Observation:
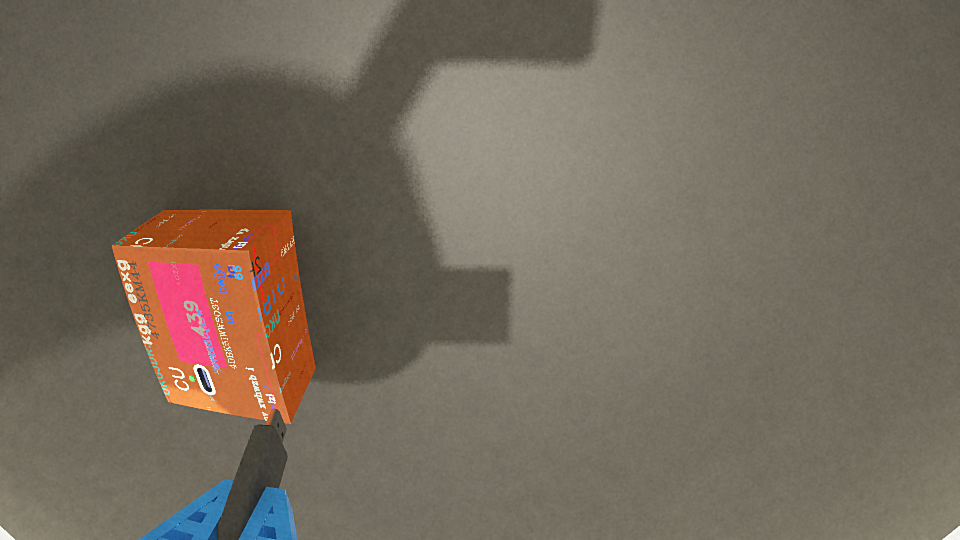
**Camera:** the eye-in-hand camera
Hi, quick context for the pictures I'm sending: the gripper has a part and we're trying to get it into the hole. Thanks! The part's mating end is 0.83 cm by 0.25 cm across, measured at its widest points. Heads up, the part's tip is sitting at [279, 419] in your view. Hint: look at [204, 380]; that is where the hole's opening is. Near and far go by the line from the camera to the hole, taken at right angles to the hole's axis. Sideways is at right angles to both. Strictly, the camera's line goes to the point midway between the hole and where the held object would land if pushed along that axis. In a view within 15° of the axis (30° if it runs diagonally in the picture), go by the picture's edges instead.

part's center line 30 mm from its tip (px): [245, 523]
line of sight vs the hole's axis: 53 degrees
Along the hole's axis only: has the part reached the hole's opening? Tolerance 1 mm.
no
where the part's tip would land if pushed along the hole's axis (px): [289, 397]
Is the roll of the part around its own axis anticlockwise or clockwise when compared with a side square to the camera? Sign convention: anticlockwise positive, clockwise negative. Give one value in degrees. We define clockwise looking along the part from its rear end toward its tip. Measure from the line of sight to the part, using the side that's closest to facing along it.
29
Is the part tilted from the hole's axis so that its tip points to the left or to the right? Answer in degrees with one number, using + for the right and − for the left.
-4
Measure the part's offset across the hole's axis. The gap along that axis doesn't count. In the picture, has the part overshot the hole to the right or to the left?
It has overshot to the right.
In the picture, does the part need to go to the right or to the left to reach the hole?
It needs to go to the left.
